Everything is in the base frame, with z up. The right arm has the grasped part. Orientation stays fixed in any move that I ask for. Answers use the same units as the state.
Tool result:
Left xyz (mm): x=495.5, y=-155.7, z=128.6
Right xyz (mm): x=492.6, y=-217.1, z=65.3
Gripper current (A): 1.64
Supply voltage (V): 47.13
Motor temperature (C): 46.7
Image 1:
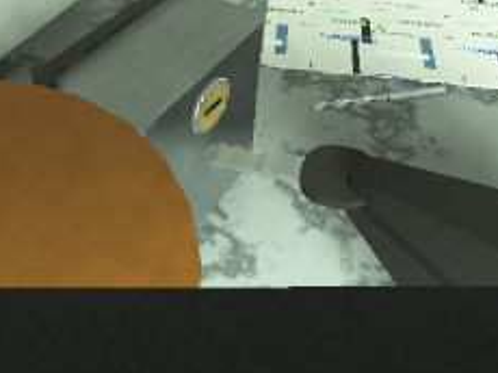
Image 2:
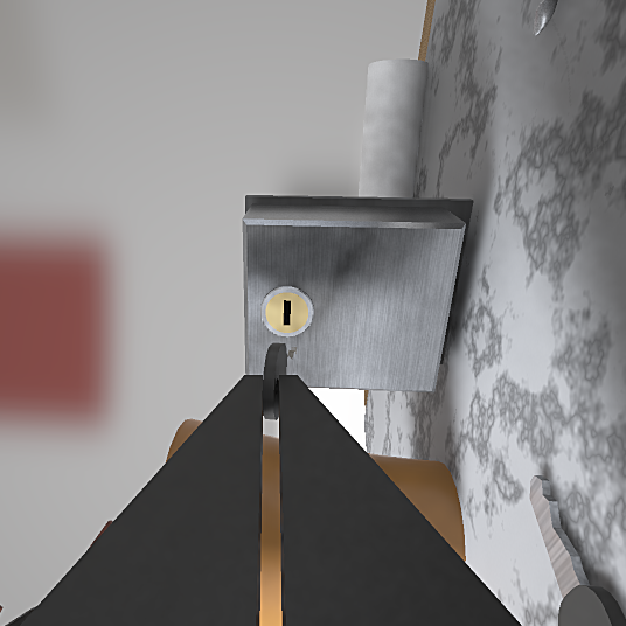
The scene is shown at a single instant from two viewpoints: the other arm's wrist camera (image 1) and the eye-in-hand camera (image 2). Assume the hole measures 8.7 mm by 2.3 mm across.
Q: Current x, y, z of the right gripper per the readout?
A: x=492.6, y=-217.1, z=65.3
